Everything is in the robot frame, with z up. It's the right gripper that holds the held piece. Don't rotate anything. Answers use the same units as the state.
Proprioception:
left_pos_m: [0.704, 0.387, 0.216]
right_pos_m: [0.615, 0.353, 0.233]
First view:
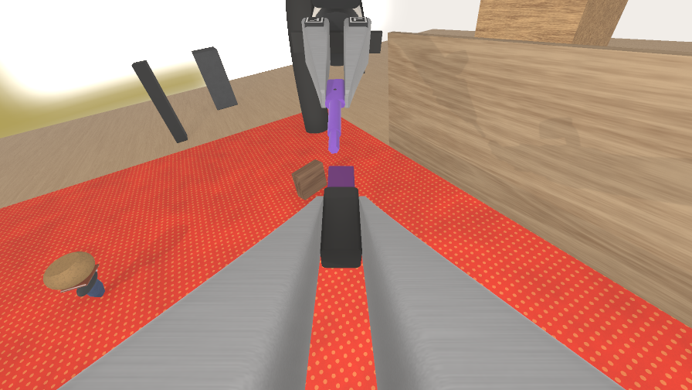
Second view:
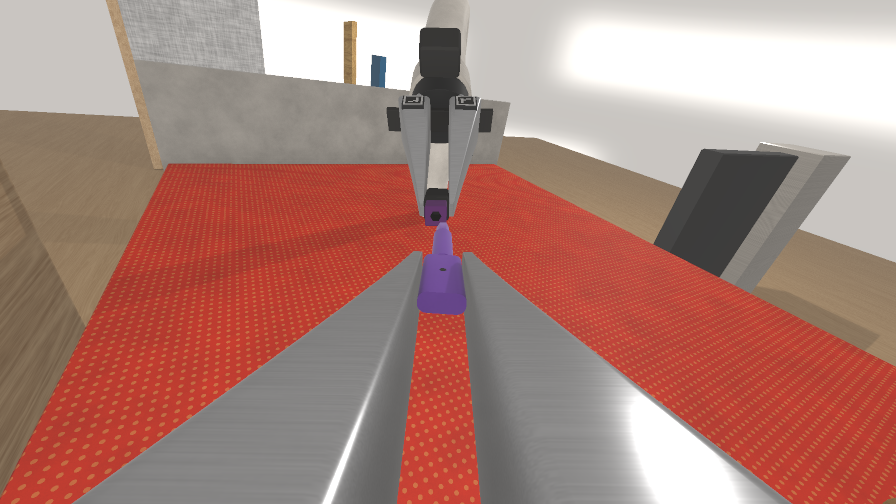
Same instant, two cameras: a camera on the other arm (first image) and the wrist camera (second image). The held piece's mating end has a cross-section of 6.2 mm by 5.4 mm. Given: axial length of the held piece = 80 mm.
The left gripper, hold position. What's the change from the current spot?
[0.000, 0.000, 0.000]
